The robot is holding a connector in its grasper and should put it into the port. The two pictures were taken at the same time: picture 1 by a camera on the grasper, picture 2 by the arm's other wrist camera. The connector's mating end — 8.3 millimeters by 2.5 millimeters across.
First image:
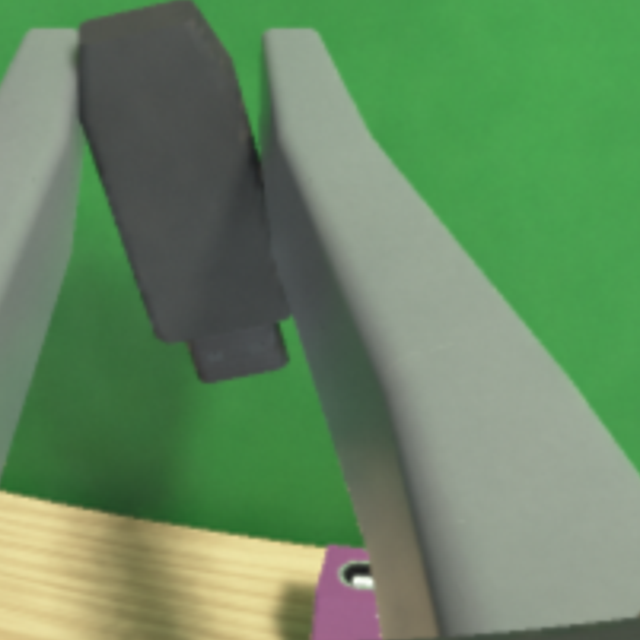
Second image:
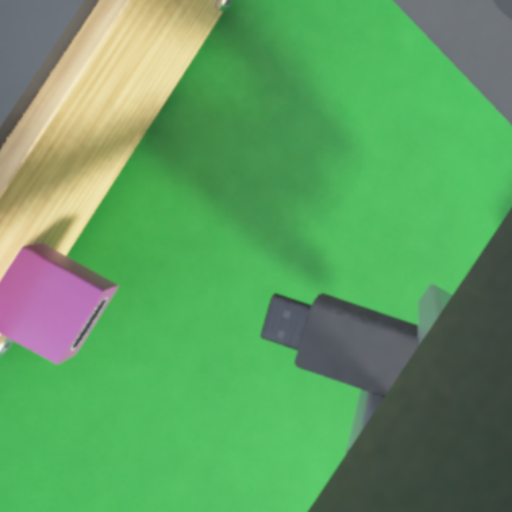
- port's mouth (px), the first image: [389, 578]
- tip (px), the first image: [244, 369]
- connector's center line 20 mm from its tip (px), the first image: [189, 197]
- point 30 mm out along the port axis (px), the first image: [417, 334]
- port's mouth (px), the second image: [89, 323]
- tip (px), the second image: [267, 315]
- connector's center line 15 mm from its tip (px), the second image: [352, 344]
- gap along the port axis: 23.5 mm
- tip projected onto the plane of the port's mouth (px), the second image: [141, 243]
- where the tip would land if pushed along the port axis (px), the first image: [237, 553]
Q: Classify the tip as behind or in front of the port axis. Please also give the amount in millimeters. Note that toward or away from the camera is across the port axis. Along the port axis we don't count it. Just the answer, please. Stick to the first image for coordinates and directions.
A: 2.4 mm behind
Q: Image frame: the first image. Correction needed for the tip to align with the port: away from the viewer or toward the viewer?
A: toward
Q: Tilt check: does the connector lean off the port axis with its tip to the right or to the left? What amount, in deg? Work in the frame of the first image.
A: 13° right
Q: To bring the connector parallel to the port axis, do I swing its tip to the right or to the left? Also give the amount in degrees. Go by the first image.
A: 13° left
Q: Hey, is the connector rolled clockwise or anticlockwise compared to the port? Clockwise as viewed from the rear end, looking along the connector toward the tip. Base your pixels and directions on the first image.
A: anticlockwise
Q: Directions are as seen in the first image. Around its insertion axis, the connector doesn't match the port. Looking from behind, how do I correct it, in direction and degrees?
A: Clockwise by 15°
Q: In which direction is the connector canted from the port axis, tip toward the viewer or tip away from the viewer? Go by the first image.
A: away
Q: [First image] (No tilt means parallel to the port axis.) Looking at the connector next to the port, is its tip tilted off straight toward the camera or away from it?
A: Its tip is tilted off away from the camera.
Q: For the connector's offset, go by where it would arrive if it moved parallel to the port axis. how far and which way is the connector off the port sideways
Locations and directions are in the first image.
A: 14.7 mm left
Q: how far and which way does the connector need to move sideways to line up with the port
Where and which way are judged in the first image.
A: 14.7 mm right
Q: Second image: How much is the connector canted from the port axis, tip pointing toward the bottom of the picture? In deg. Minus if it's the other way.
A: +10
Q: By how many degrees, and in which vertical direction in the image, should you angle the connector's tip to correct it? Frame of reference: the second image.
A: 10° up
